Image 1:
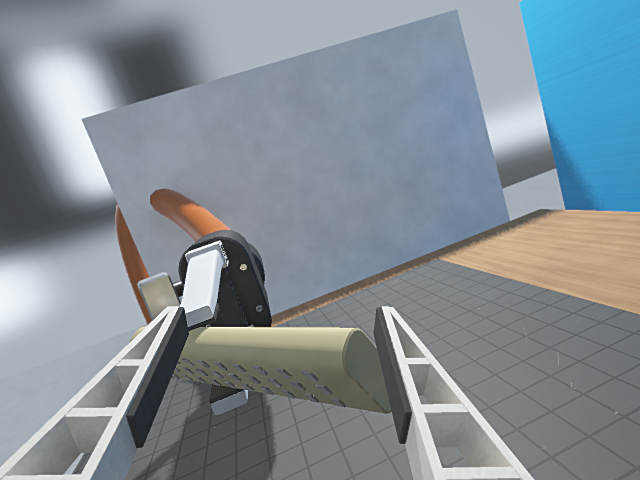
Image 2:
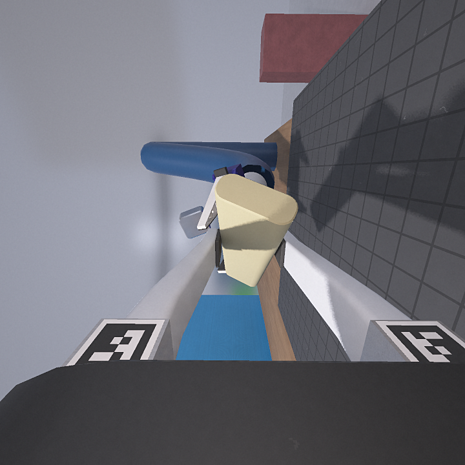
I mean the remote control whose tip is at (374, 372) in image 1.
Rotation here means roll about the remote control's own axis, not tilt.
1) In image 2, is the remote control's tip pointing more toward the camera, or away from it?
away
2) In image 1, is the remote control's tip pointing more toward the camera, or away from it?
toward
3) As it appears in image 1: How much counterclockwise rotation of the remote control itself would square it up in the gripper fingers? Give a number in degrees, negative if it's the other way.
-26
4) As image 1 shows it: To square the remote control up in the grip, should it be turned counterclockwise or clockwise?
clockwise
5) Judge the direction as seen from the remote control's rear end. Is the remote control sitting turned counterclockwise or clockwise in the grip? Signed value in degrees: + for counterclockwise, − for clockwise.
-26
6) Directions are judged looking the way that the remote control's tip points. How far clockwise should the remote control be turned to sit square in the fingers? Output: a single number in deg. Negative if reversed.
-26
